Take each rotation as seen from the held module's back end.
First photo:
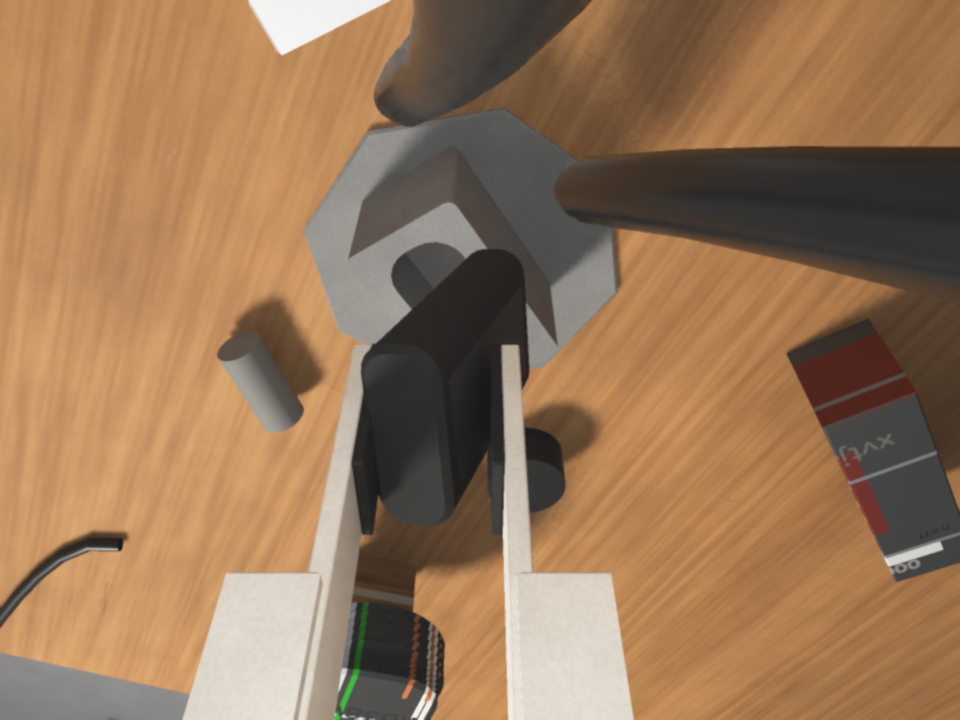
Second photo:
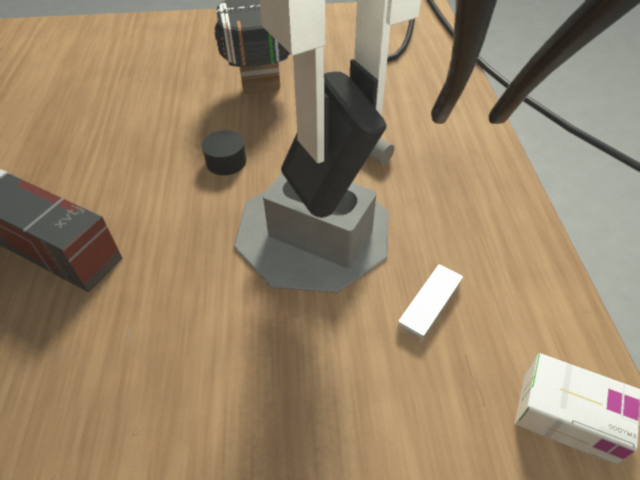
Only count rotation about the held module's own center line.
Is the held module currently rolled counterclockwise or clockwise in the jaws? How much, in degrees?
Counterclockwise, 4.4°
